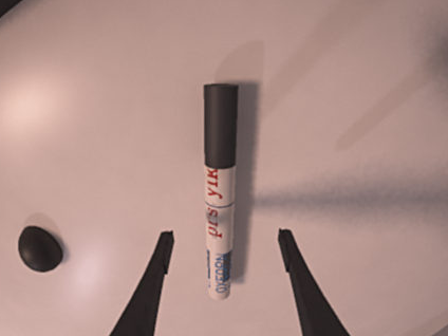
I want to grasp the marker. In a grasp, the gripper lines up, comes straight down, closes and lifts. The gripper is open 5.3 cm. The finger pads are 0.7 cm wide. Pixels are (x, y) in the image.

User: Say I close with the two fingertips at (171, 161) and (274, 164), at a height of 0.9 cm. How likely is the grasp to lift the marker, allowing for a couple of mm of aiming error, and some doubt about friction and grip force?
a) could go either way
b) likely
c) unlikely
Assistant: a
